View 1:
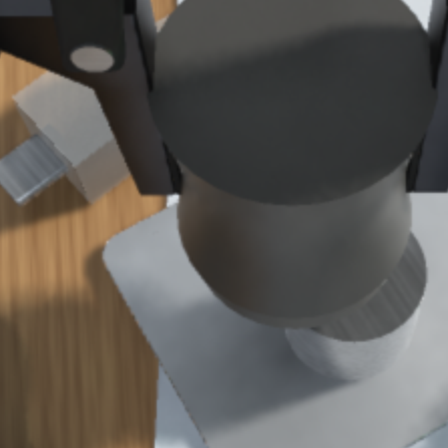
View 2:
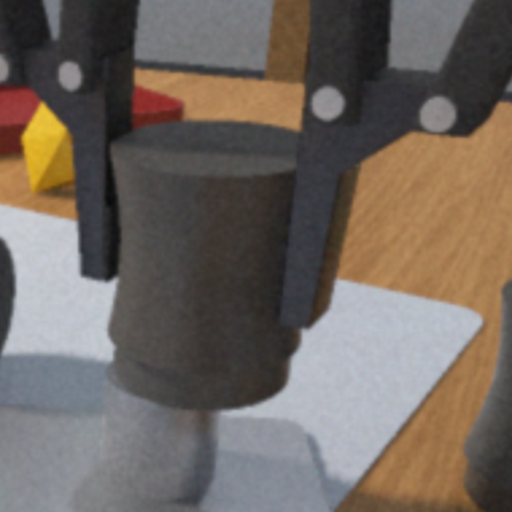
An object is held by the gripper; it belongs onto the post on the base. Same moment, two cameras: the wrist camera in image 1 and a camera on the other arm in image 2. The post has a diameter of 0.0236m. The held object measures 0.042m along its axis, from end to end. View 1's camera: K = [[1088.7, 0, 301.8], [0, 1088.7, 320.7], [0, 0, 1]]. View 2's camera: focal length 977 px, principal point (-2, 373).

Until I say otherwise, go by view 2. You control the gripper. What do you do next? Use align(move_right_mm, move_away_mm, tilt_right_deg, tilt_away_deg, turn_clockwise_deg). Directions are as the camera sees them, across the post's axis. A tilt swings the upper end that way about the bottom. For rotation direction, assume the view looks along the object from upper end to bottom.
align(-6.6, 7.8, 2, 2, 0)
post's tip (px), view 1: (353, 271)
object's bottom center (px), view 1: (294, 233)
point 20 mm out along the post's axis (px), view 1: (357, 220)
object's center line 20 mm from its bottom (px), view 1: (293, 169)
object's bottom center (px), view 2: (200, 368)
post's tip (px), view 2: (165, 374)
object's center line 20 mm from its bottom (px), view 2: (207, 269)
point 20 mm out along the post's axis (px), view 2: (173, 280)
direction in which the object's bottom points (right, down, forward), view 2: [0.04, 0.88, 0.47]
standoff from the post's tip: 5.8 mm
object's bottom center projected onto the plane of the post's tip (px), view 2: (197, 395)
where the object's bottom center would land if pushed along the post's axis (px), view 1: (295, 247)
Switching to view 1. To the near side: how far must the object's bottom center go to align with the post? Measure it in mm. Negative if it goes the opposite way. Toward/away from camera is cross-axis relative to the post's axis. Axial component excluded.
4.0
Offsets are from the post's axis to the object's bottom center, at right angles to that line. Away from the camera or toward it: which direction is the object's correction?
Toward the camera.
